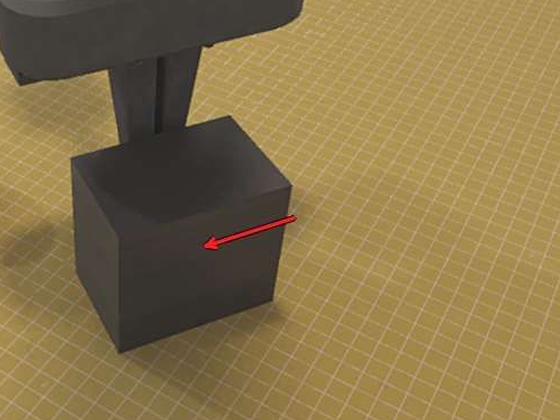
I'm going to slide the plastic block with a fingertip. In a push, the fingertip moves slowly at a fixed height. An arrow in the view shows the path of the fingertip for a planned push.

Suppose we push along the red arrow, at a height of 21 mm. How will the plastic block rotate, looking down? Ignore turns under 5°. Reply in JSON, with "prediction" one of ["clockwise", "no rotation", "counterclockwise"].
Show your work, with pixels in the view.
The push goes from (293, 218) to (206, 245).
In the view, it goes mostly left.
The center of mass is at (175, 232). Projected to the push's height, it's at (174, 256).
The push's line passes through the center of mass.
Pushing left, through the center of mass, slides it with almost no turn.
Answer: {"prediction": "no rotation"}
